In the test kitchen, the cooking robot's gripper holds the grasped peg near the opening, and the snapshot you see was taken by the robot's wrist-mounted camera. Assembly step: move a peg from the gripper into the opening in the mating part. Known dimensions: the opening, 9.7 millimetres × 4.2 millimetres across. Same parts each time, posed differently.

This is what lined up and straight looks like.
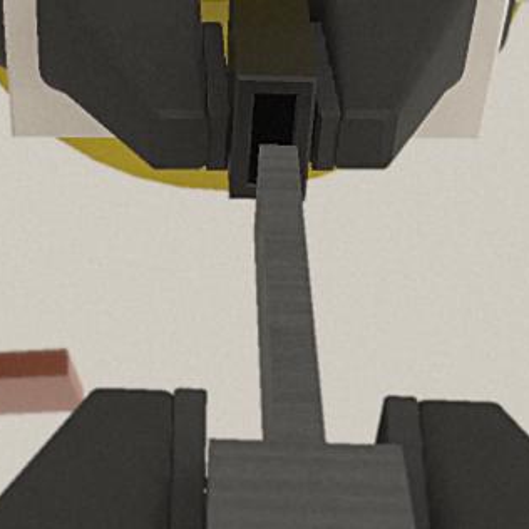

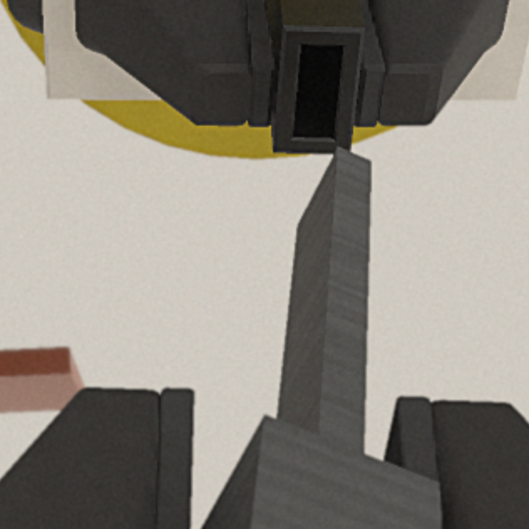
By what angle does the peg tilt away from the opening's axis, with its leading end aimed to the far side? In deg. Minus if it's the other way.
1

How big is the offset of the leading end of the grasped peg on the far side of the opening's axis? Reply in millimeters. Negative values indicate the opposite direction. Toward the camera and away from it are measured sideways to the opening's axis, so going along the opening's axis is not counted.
4.5

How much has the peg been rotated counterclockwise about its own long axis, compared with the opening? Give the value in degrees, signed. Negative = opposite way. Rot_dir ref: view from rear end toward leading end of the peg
-20

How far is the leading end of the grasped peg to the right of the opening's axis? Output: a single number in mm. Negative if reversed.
0.3
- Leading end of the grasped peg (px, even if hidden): (333, 191)
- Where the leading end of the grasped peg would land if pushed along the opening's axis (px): (326, 134)

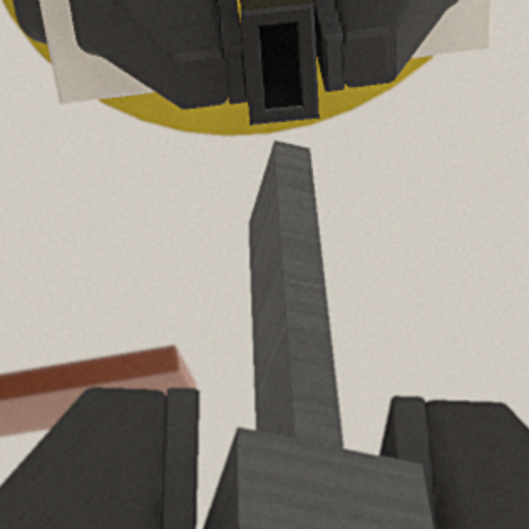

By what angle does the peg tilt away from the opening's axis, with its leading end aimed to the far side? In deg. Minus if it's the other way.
0

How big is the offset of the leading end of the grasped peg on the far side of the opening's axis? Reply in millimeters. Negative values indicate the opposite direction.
-1.2

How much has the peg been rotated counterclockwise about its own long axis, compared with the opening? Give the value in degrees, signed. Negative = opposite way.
-20

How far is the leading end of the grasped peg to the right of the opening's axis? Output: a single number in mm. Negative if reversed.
-1.2
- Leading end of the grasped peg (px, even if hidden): (278, 184)
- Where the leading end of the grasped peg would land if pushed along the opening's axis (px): (269, 58)
